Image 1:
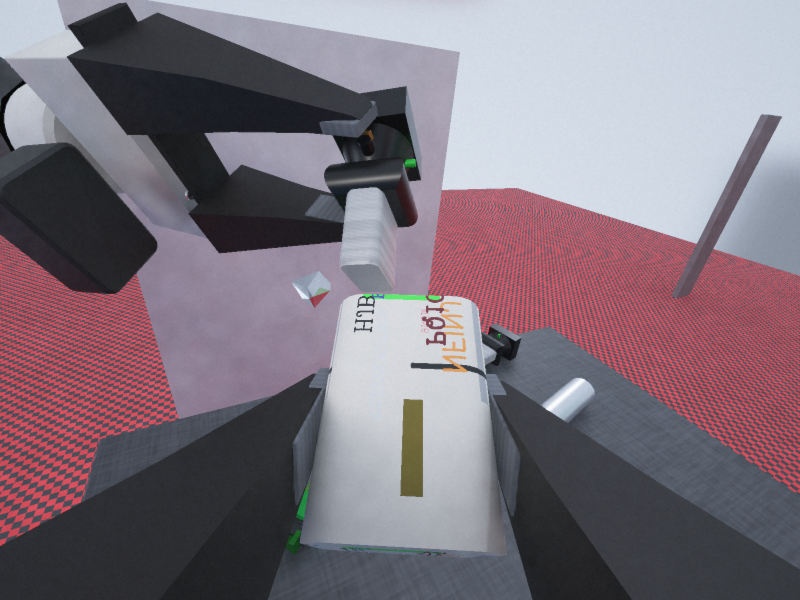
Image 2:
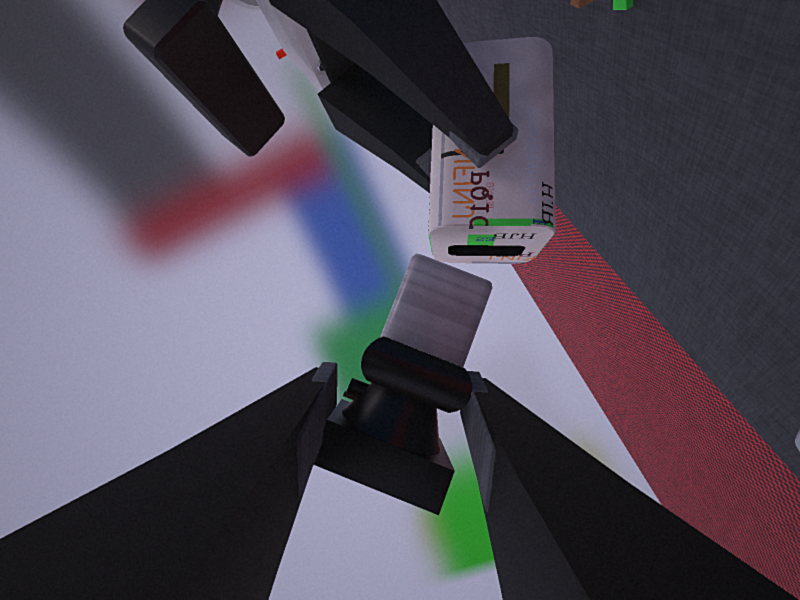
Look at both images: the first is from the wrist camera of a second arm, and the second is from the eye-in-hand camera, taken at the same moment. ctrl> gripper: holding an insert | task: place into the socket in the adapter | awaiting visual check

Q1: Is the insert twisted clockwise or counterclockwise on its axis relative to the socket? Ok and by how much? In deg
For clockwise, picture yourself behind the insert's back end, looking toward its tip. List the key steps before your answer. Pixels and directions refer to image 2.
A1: Across its tip, its midline runs from (414, 256) to (488, 285)
Matched to the socket, that would run from (414, 258) to (489, 283)
So it's rolled about 11° clockwise
=> clockwise, 11°

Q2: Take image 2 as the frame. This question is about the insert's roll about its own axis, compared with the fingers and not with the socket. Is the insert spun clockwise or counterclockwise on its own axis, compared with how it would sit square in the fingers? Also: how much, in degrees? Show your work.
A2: Across its tip, its midline runs from (414, 256) to (488, 285)
Square in the fingers, that would run from (414, 256) to (488, 284)
So it's rolled about 2° clockwise
=> clockwise, 2°

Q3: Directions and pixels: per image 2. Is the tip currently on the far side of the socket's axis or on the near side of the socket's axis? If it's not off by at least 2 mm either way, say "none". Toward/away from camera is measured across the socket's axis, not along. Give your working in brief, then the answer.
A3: Image 2: tip at (451, 270), socket at (485, 250)
Image 1: tip at (368, 279), socket at (419, 329)
Let g be the gap along the axis, d the offset away from image 2's camera, and s the offset to the right in image 2
s ≈ -11.1 mm
In image 2 it looks 6.1 mm out along the axis: 0.96 g + 0.29 d + 0.01 s = 6.1
In image 1 it looks -17.5 mm across the axis (right is positive): 1.0 d - 0.07 s = -17.5
Solving: g = 12.0 mm, d = -18.3 mm
=> near side

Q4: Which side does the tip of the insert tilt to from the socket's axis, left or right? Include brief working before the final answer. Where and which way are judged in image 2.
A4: Tip at (451, 270)
50 mm back along its center line: (393, 422)
If it were straight, that would be at (445, 436)
The difference has a component of 52.6 px left
At about 3.33 px/mm, that's 52.6 / 3.33 = 15.8 mm
Its back end leans asin(15.8 / 50) = 18° that way, so its tip points right
=> right

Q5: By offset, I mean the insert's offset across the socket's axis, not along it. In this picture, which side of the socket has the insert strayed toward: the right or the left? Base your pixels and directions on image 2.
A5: It has strayed toward the left.

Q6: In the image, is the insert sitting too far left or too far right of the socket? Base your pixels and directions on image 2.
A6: Left
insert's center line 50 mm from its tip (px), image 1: (377, 160)
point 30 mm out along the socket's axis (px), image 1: (419, 265)
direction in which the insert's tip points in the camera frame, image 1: [-0.05, 0.94, -0.33]
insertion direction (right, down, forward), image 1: [-0.05, 0.79, -0.61]
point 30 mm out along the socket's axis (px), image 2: (483, 333)
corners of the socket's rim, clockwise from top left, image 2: (447, 244), (527, 245), (520, 256), (448, 255)
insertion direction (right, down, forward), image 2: [0.06, -0.99, 0.16]
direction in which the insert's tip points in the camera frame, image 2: [0.36, -0.93, 0.09]
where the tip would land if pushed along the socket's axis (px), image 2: (452, 234)
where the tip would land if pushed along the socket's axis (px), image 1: (365, 307)

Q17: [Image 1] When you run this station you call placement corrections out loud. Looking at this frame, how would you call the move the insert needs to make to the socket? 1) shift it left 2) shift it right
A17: 2
